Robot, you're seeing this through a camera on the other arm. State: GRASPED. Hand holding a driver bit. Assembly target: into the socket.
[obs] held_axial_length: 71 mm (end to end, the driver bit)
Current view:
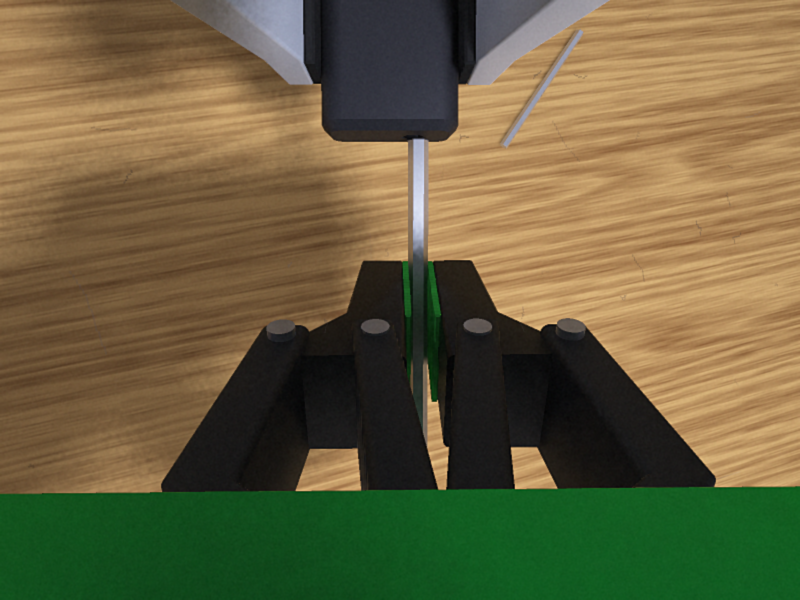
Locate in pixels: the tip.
(418, 139)
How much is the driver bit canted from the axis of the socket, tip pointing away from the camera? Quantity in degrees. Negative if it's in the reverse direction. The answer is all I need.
-5.0
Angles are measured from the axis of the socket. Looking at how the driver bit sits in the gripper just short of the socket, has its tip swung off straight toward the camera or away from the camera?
Its tip has swung 5.0° toward the camera.
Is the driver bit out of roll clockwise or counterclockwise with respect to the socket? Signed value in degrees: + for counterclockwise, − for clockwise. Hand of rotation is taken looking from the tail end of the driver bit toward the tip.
0.0
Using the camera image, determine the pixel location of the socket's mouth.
(413, 137)
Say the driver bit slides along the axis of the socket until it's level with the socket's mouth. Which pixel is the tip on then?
(418, 135)
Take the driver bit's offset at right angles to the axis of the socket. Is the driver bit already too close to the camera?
Yes
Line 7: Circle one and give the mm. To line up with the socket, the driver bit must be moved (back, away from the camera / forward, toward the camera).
Back, away from the camera, 2.3 mm
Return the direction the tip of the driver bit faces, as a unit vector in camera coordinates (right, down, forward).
[0.00, -0.99, -0.12]
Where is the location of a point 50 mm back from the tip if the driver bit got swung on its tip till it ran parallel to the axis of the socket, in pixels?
(418, 383)
